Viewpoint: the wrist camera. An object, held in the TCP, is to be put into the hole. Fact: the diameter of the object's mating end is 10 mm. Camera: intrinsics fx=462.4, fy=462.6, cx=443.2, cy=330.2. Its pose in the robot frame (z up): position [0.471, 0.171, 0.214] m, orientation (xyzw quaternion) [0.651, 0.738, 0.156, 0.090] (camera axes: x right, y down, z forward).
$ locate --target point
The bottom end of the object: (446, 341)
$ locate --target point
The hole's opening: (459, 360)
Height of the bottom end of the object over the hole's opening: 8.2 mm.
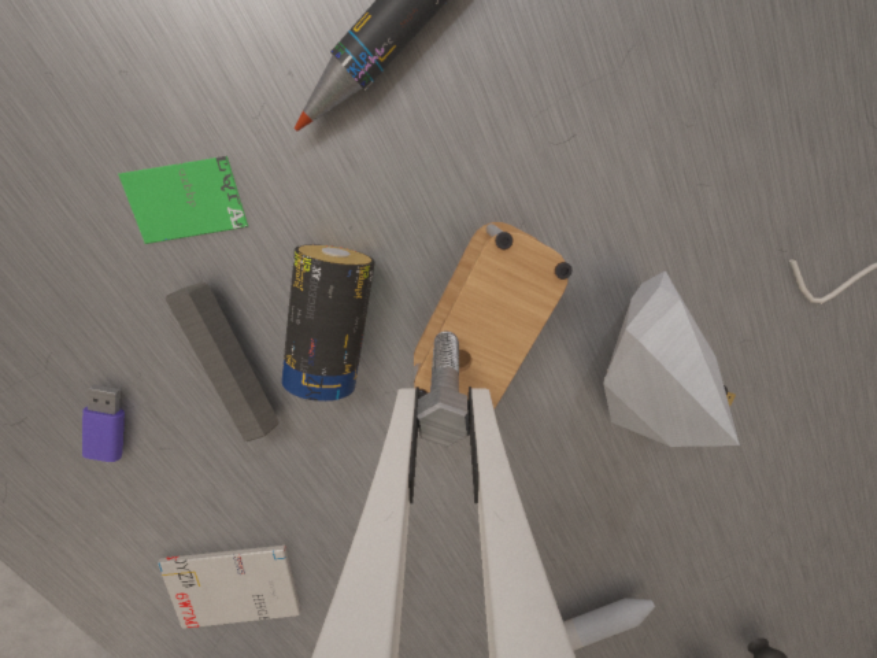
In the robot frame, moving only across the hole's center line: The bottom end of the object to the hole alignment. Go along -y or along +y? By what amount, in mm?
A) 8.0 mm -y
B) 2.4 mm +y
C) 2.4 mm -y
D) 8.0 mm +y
D
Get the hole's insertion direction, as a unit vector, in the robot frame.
[0.00, 0.00, -1.00]
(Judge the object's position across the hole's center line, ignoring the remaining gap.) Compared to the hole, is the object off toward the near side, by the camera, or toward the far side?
Toward the near side, 13.4 mm.
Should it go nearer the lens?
No
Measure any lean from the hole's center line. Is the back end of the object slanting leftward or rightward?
It slants leftward.
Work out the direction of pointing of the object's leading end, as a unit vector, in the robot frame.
[-0.18, 0.07, -0.98]
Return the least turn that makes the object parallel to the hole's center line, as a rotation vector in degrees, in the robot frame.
[-4, -10, 0]
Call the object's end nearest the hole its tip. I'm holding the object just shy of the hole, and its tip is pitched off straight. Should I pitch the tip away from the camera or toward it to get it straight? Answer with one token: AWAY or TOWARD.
AWAY
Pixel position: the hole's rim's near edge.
(457, 349)
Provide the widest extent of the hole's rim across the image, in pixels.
25 px
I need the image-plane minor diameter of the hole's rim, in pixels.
22 px
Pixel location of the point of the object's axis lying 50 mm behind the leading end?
(443, 426)
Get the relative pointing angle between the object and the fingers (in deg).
1 degree
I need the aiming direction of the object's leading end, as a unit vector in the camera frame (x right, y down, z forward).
[0.02, -0.50, 0.87]
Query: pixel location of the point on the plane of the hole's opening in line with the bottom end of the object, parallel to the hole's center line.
(444, 334)
